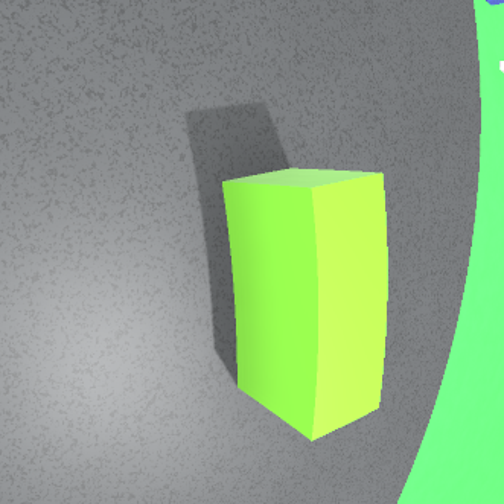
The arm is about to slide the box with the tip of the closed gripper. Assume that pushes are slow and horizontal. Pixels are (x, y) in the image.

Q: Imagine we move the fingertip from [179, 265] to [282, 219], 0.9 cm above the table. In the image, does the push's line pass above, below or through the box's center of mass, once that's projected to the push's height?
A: Above it

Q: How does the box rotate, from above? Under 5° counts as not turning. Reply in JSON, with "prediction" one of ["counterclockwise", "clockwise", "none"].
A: {"prediction": "clockwise"}
